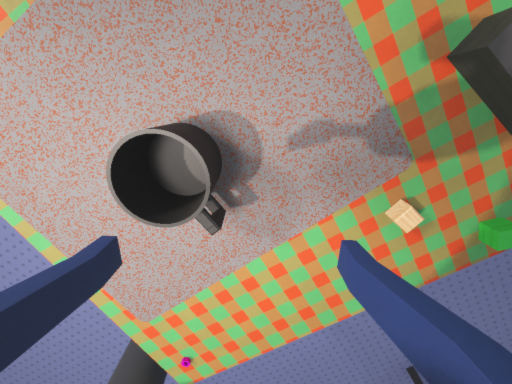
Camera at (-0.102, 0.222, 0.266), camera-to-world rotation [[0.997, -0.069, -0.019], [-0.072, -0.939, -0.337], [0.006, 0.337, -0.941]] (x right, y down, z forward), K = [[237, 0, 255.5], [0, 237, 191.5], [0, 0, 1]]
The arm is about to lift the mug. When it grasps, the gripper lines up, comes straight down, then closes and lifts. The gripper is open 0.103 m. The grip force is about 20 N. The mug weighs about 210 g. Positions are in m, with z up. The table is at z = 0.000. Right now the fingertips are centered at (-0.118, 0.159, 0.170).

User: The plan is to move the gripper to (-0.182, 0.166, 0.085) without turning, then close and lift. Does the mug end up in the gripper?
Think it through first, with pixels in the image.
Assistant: Open fingertips: (96, 187) and (225, 189)
Their height above the table: 0.085 m
Way in: clear.
Between the pads: nothing. They close 0.009 m short of it.
Answer: No
